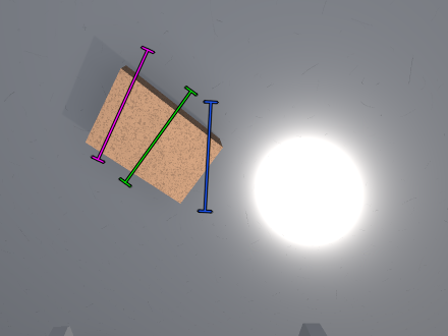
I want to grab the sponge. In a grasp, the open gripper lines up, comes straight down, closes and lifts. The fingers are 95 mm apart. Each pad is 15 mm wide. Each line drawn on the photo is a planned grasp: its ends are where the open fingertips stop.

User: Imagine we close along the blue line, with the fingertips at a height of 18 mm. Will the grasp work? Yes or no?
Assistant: No
